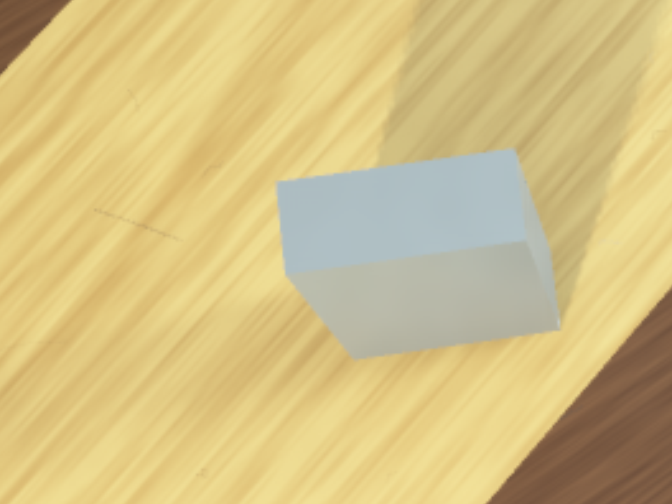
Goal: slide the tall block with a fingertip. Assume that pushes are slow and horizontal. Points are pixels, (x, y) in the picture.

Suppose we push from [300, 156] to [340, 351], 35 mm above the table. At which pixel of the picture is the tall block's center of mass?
[428, 261]

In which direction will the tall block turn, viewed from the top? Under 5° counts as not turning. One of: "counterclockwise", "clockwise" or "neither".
counterclockwise
